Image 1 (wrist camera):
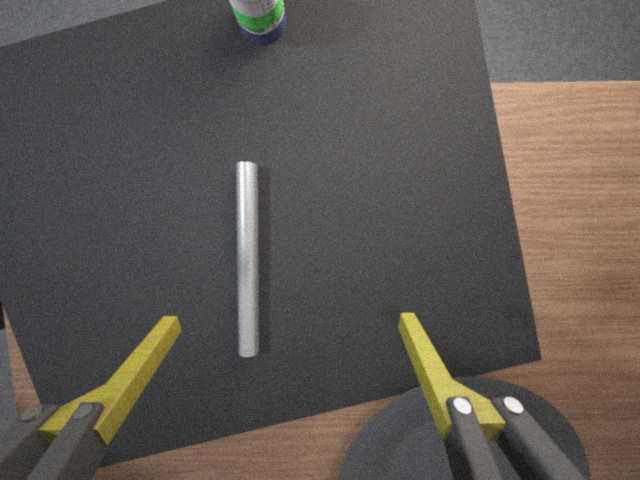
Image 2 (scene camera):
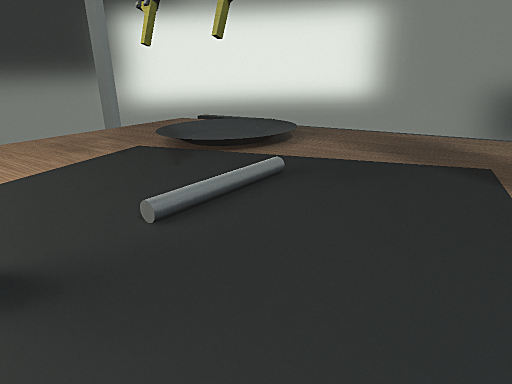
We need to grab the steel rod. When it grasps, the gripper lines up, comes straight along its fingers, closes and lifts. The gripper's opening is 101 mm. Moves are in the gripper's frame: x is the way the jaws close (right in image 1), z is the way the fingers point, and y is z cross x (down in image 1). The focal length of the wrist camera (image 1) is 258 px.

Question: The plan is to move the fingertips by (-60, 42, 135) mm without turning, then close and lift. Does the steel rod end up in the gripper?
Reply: Yes.
